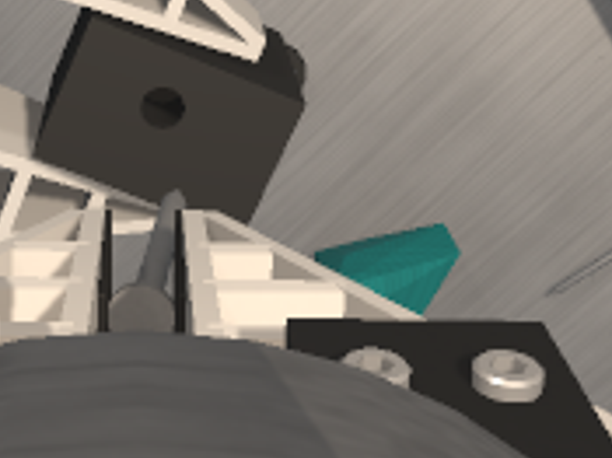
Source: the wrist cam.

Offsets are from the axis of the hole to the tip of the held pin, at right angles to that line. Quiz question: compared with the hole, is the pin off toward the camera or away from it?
Away from it

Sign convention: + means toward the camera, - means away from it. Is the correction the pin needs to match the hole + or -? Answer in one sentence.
The correction is +.

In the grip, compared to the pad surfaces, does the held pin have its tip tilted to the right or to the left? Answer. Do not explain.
Right
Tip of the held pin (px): (177, 191)
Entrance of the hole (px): (162, 108)
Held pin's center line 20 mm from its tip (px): (157, 261)
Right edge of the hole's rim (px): (184, 107)
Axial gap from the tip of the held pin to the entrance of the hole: 22 mm
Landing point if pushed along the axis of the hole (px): (174, 129)
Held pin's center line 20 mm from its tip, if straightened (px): (180, 264)
